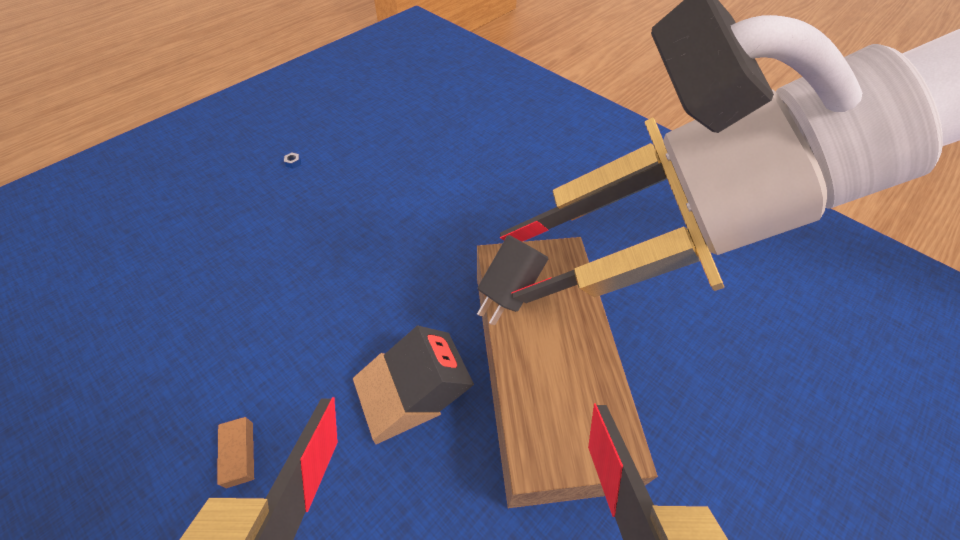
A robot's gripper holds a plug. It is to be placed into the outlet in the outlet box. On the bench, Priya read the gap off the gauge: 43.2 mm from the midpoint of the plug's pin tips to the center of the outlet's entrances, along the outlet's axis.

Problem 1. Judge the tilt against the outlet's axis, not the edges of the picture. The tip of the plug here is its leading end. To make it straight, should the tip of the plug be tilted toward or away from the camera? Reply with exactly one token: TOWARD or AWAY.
AWAY
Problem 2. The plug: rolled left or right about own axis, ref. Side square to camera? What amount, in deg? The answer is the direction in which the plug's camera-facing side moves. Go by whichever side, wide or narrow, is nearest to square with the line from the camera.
34° left
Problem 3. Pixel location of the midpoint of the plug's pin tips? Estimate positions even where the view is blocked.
(485, 319)
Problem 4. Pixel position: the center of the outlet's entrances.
(442, 350)
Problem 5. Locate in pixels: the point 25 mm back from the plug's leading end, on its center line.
(503, 289)
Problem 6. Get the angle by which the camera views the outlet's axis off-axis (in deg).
63
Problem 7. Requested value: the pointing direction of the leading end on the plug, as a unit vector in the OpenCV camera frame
[-0.49, 0.87, 0.08]
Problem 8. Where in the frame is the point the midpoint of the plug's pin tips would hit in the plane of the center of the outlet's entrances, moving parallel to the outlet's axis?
(444, 354)
